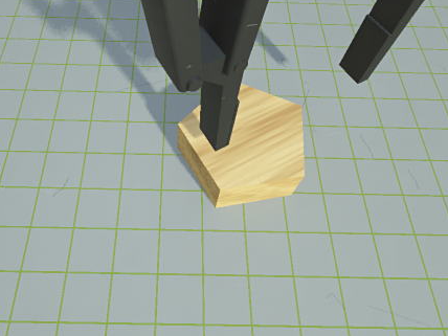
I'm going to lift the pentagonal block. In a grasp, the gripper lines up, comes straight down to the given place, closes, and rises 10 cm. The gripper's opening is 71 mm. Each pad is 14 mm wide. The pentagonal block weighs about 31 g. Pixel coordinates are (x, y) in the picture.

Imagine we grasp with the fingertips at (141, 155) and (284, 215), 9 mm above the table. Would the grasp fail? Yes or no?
Yes
